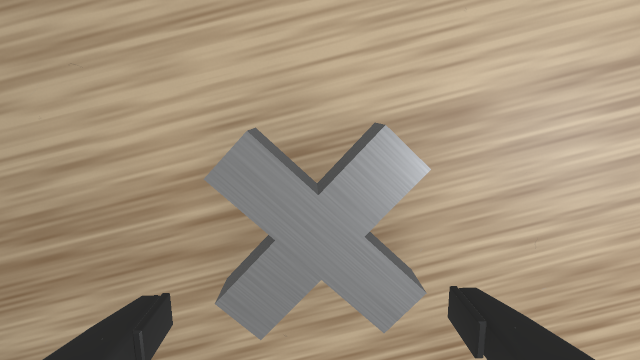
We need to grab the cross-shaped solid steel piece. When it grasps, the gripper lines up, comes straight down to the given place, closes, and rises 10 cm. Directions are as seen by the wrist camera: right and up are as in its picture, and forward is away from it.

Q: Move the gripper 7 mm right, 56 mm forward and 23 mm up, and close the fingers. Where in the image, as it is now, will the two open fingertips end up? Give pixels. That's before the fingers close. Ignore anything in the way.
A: (237, 214) and (419, 210)

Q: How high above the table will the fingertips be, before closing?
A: 8 mm

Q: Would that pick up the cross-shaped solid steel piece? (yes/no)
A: yes

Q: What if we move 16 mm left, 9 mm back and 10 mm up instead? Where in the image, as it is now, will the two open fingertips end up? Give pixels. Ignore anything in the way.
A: (100, 282) and (403, 275)

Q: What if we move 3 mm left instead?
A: (161, 308) and (437, 301)
